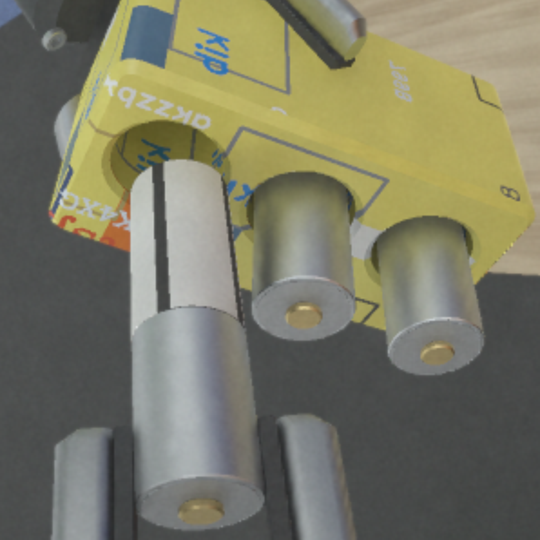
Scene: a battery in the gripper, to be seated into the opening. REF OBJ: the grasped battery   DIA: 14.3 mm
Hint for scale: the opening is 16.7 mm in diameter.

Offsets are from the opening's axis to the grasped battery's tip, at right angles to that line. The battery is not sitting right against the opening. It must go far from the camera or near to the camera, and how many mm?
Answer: Near to the camera, by 4 mm.
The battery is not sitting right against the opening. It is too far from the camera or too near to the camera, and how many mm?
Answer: Too far from the camera, by 4 mm.
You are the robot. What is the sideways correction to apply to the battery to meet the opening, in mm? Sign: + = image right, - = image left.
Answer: -2 mm
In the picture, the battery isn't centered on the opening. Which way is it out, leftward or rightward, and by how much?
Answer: Rightward, 2 mm
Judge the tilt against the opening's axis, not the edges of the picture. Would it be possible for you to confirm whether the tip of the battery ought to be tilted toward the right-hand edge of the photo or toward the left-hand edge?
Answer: It ought to be tilted toward the right-hand edge.
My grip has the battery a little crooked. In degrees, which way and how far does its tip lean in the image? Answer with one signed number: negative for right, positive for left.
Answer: 7°
